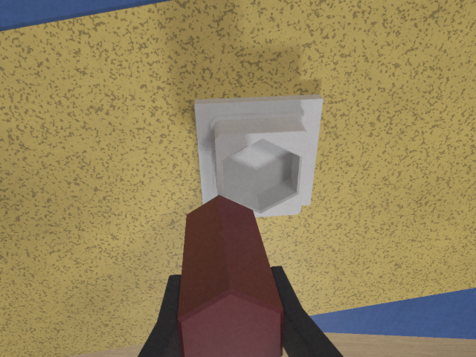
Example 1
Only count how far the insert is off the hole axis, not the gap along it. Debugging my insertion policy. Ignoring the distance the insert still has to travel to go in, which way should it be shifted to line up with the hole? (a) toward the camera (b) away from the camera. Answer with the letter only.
a

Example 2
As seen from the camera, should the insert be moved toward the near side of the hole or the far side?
near

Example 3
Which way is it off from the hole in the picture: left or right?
Left

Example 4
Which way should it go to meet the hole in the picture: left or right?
Right

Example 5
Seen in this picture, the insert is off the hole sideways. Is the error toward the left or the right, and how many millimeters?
Toward the left, 25.1 mm

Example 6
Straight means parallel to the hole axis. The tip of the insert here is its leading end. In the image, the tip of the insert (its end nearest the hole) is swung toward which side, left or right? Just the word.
left

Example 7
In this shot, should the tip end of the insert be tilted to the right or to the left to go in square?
It should be tilted to the right.

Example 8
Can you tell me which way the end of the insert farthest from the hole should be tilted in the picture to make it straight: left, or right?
Left

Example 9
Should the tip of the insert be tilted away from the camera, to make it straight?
No

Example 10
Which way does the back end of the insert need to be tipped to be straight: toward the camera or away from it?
The back end needs to be tipped away from the camera.
